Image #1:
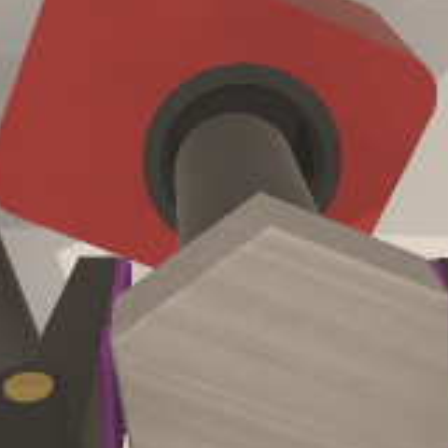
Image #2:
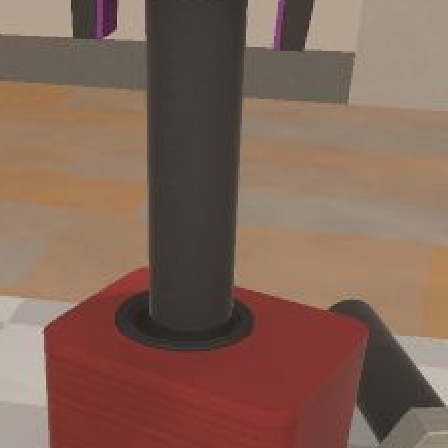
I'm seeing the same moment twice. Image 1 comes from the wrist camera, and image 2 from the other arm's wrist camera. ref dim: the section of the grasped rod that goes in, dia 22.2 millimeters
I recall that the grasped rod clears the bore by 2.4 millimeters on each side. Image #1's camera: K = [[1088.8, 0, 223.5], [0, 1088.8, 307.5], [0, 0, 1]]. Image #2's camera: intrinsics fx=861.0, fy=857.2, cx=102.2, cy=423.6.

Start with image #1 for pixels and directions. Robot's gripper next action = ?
It's lined up and straight, so slide it straight in.
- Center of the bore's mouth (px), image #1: (242, 165)
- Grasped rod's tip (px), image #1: (234, 172)
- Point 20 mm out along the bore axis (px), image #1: (247, 200)
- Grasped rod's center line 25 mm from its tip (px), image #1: (244, 213)
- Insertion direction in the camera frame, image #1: [-0.02, -0.41, 0.91]
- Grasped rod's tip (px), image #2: (190, 310)
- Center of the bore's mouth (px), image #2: (184, 315)
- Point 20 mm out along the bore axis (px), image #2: (187, 244)
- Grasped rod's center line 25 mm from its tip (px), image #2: (191, 222)
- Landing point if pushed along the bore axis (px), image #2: (190, 313)
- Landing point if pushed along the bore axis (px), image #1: (234, 170)
